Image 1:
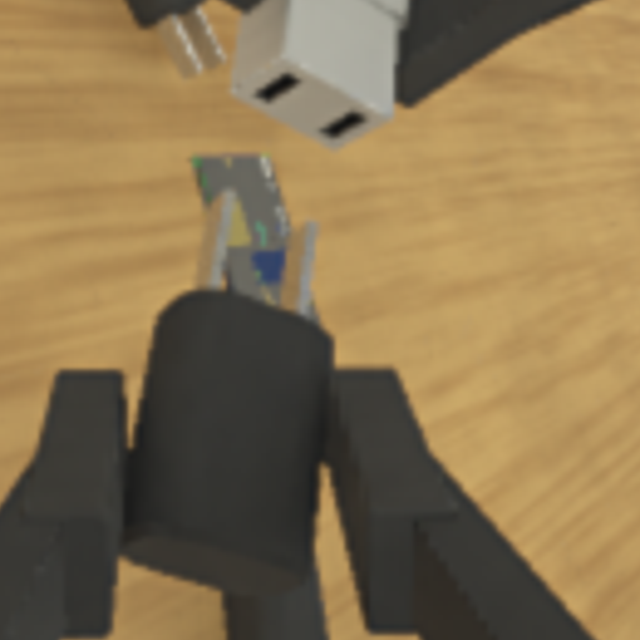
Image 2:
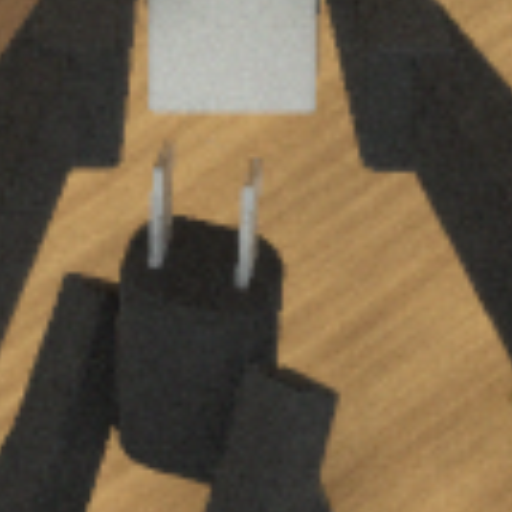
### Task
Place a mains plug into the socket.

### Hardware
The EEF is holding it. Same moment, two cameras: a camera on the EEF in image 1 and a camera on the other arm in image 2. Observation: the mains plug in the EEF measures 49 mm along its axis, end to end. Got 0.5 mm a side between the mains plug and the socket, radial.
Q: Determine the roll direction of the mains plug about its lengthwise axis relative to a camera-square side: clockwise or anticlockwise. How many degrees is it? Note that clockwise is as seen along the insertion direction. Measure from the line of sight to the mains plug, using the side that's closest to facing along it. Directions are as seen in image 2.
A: Anticlockwise, 11°
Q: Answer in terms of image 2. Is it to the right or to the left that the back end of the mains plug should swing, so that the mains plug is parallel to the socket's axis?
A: Right
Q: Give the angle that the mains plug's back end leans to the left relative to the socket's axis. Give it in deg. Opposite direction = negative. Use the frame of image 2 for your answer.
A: 2
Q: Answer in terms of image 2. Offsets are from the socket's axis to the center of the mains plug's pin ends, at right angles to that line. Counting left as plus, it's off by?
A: 3 mm
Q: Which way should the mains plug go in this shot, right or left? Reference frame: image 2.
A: It should go right.
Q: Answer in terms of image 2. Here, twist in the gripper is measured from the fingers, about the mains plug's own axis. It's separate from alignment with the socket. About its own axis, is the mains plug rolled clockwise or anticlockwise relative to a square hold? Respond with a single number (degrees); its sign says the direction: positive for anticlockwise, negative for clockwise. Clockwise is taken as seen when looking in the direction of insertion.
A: -23
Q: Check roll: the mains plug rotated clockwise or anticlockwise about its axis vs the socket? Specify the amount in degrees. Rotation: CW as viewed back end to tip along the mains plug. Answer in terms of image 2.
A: Anticlockwise, 14°
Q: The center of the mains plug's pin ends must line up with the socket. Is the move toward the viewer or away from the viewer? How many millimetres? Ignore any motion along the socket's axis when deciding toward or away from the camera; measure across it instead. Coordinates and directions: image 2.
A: Toward, 5 mm
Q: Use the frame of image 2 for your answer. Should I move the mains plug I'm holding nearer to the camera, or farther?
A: I should move it nearer.
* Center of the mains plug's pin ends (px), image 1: (263, 213)
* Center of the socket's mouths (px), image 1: (310, 107)
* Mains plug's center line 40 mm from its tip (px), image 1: (220, 495)
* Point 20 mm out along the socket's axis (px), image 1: (299, 226)
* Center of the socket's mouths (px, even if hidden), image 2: (230, 80)
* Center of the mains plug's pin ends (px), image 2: (207, 162)
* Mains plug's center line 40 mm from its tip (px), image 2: (196, 384)
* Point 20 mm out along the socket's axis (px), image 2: (229, 204)
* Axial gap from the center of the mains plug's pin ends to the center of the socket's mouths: 17 mm
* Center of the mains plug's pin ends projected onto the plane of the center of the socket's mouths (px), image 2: (208, 56)
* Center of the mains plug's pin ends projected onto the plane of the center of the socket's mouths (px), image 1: (274, 111)
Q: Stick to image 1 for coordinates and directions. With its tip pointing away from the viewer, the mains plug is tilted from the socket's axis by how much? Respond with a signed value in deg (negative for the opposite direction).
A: 1
